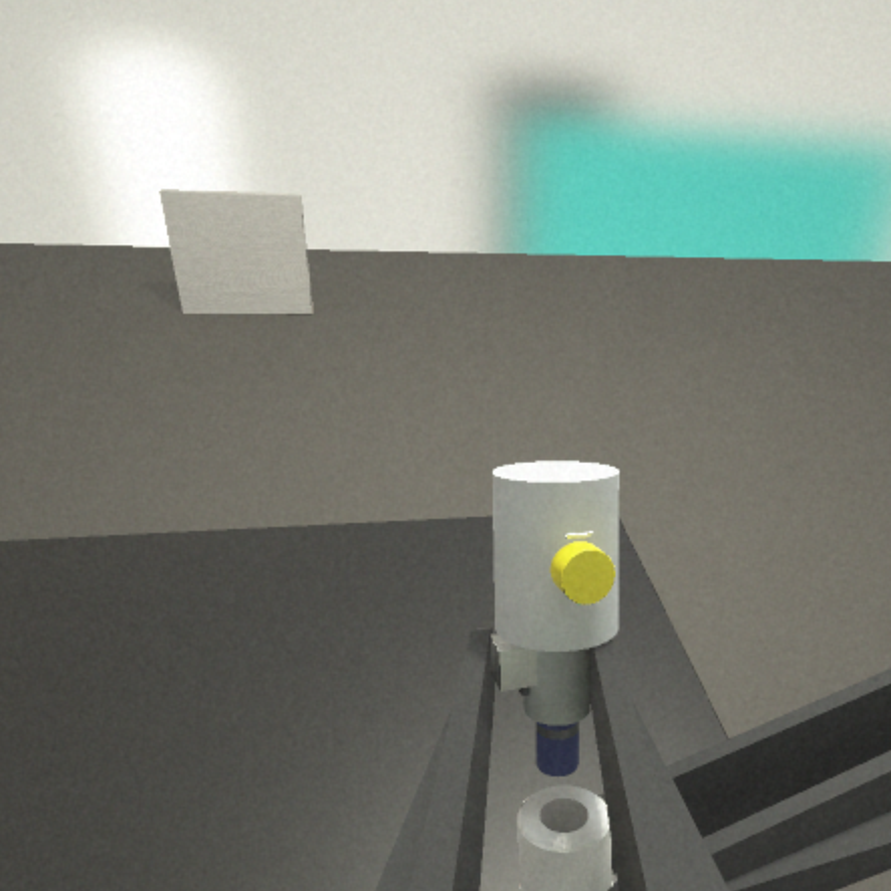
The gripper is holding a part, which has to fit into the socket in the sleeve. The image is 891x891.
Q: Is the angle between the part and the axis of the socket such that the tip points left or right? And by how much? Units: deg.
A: left, 1.4 degrees

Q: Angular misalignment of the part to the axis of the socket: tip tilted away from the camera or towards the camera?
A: towards

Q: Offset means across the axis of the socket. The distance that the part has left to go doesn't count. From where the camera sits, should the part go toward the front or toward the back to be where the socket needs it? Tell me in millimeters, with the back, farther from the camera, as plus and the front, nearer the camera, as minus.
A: -6.6 mm

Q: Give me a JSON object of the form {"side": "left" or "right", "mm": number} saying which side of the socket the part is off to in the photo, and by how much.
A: {"side": "left", "mm": 0.8}
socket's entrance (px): (563, 814)
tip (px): (557, 764)
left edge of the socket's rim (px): (539, 815)
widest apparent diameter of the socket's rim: 49 px
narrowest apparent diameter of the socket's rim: 34 px
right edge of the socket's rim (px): (588, 814)
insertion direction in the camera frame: [0.03, 0.99, 0.16]
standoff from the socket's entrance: 4.6 mm
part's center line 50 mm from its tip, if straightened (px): (548, 483)
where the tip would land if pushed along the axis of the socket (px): (558, 788)
